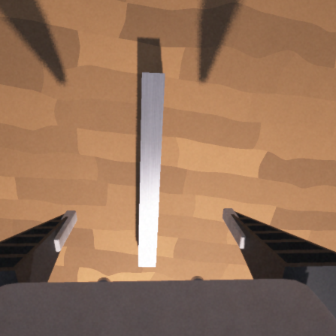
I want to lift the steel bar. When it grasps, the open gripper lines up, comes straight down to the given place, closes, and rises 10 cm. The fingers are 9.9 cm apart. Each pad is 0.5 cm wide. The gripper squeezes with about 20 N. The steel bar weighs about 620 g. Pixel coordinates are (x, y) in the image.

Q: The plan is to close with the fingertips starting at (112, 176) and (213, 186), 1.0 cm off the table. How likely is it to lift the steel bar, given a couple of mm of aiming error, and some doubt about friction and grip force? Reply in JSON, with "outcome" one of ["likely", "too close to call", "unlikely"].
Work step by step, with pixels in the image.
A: Way in: clear.
The fingers overlap it by 1.4 cm from their tips.
Width at the pads: 1.7 cm
Once gripped, the pads press on it head-on.
Weight: about 620 g
Center of mass: (149, 179), 0.1 cm horizontally from the middle of where it's gripped
The pads can hold that.
Answer: {"outcome": "likely"}
